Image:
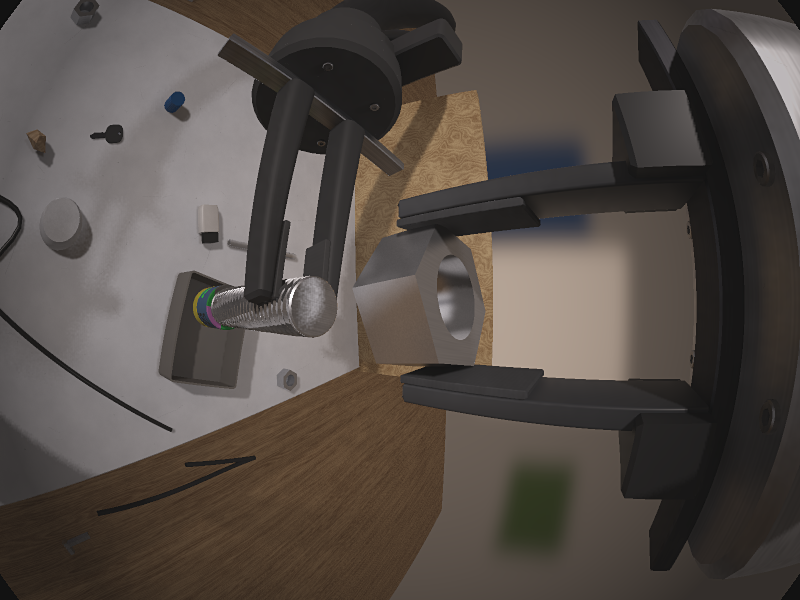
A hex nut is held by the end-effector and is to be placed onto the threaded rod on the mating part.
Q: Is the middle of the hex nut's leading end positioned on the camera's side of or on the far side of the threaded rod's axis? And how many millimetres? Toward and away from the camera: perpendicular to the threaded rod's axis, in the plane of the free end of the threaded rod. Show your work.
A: Leading end at [400, 305], threaded rod at [315, 306]
Gap along the axis ≈ 27.3 mm
Pushed straight on, it lands at [334, 306]
Its miss has a component of 18.5 px away from the camera
Scale that way ≈ 2.42 px/mm
Offset = 18.5 / 2.42 = 7.6 mm
Answer: Far side, 7.6 mm
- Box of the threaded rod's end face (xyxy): [291, 277, 337, 335]
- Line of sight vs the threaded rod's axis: 37 degrees
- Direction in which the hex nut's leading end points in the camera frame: [-0.80, 0.12, 0.58]
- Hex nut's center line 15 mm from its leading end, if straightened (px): [450, 304]
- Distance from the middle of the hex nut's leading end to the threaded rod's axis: 7.7 mm
